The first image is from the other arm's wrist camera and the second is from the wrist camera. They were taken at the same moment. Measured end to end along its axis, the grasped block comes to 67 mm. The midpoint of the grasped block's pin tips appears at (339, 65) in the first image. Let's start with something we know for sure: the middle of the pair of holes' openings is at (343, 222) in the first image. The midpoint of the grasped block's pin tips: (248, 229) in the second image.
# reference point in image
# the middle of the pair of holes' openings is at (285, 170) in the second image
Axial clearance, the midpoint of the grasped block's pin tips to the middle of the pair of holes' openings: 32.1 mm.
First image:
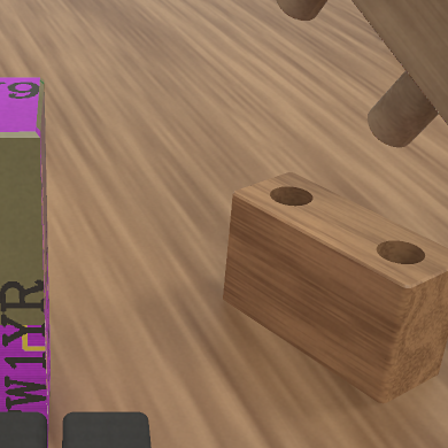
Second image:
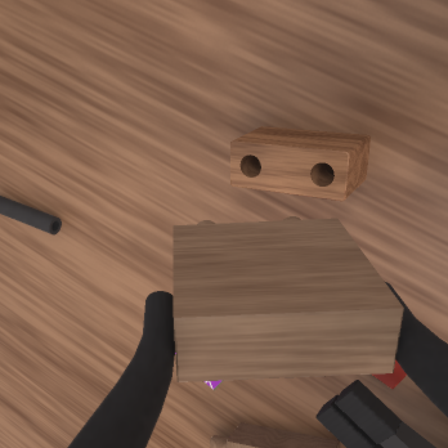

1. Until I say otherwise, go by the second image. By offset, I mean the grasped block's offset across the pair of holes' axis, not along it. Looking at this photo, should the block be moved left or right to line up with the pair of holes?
It should be moved left.
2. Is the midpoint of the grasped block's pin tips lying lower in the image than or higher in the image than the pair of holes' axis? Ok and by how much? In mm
Lower, 10 mm
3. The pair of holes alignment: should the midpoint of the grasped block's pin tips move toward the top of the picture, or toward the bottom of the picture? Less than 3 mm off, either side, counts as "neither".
Up
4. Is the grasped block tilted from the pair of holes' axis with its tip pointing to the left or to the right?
Left
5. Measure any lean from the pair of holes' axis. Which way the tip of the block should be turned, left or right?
It should be turned to the right.
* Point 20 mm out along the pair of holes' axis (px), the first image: (360, 120)
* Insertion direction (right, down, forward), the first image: [0.00, 0.84, 0.54]
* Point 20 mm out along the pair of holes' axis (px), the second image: (260, 187)
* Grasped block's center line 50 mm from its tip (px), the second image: (274, 307)
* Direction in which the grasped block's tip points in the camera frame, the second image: [-0.01, -0.47, 0.88]
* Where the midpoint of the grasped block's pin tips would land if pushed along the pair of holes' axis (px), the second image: (288, 198)
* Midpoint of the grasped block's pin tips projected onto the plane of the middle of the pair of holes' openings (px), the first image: (313, 241)
